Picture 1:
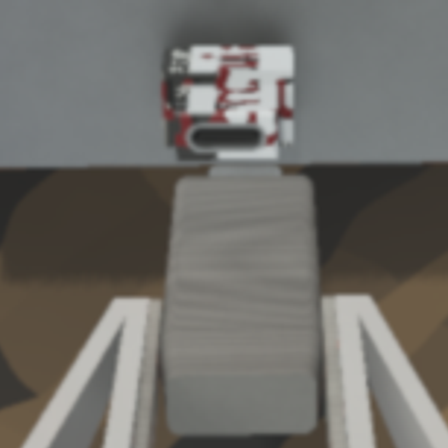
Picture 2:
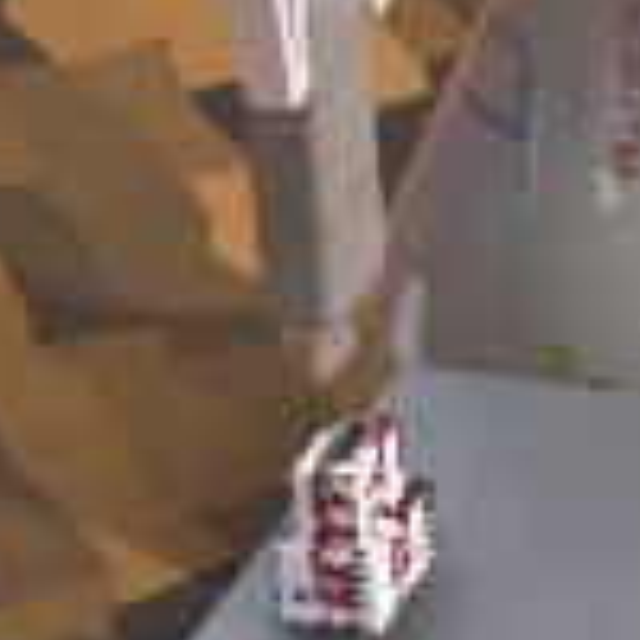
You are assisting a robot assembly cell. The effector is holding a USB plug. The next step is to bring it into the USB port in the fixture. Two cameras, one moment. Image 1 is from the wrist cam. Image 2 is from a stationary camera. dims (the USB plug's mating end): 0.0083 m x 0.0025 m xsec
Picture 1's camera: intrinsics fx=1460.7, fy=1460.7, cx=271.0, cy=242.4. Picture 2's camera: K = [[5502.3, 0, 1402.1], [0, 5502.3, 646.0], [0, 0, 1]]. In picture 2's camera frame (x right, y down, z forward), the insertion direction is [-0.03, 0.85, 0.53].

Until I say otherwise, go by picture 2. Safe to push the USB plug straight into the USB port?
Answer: Not yet. Move the USB plug 0.8 mm right and 2.1 mm away from the camera. Then push it straight in.
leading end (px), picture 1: (245, 174)
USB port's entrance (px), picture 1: (226, 137)
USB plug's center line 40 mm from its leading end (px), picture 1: (242, 377)
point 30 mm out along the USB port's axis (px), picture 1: (221, 265)
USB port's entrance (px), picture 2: (346, 441)
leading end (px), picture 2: (330, 362)
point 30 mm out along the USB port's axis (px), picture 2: (323, 158)
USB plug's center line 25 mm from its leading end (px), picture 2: (310, 122)
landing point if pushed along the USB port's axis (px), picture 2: (338, 453)
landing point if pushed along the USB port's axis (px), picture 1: (245, 136)
